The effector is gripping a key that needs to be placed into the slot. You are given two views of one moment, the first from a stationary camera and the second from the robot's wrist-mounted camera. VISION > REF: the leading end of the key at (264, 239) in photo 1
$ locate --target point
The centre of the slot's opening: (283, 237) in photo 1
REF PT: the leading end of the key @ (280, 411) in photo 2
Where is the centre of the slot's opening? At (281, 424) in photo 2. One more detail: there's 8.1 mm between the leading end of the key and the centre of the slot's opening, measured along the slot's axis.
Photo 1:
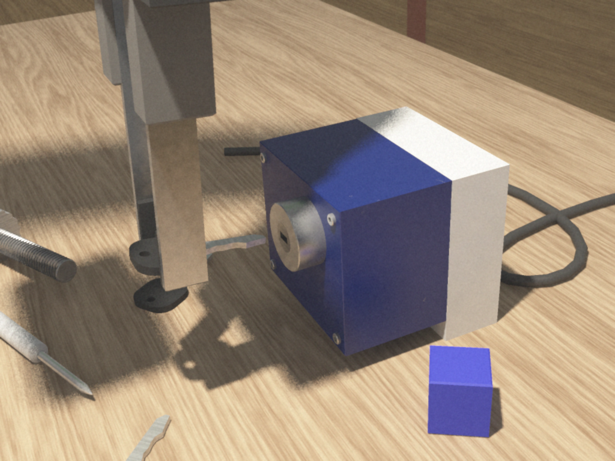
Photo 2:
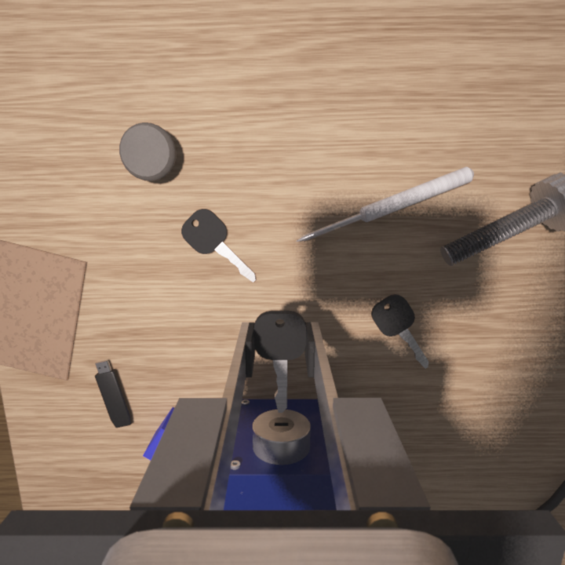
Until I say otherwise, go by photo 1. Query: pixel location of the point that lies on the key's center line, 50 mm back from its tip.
(134, 259)

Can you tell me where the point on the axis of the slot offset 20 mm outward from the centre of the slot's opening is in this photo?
(235, 251)

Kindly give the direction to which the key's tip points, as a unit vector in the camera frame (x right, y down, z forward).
[0.90, -0.14, 0.42]

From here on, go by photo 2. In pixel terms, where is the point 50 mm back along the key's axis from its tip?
(279, 313)

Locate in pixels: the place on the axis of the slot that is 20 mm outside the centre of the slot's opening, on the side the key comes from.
(281, 385)

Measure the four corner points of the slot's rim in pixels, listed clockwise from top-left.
(274, 422), (288, 422), (288, 426), (274, 426)

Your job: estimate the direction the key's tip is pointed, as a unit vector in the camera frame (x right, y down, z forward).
[0.00, 0.94, 0.34]

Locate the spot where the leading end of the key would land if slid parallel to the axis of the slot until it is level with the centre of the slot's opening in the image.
(280, 426)

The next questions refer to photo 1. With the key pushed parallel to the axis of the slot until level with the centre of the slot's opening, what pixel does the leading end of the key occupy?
(284, 233)

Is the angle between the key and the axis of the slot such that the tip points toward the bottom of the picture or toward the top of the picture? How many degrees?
down, 6.4°

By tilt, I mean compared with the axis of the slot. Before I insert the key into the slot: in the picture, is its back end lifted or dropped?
Lifted

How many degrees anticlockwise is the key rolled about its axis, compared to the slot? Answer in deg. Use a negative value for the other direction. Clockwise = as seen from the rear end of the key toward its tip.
0.0

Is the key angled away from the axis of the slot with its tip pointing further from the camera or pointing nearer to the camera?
further

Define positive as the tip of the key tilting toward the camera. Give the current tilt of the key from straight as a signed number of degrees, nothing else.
-4.2

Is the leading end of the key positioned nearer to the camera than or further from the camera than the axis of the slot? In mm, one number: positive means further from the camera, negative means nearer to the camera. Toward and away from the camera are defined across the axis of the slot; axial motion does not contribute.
-1

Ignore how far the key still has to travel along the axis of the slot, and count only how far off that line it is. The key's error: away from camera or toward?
Toward the camera.

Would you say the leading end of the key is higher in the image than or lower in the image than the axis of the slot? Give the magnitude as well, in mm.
higher, 1 mm

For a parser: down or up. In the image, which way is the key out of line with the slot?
up

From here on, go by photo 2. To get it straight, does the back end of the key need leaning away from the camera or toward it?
Away from the camera

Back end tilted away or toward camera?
toward
